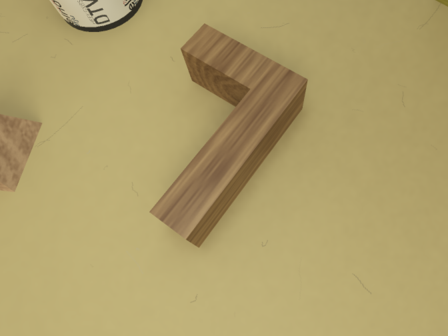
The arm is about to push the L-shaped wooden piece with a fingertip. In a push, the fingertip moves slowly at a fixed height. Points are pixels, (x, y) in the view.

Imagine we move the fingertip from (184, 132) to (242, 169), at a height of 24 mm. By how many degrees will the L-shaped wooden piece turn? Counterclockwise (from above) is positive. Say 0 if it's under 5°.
32
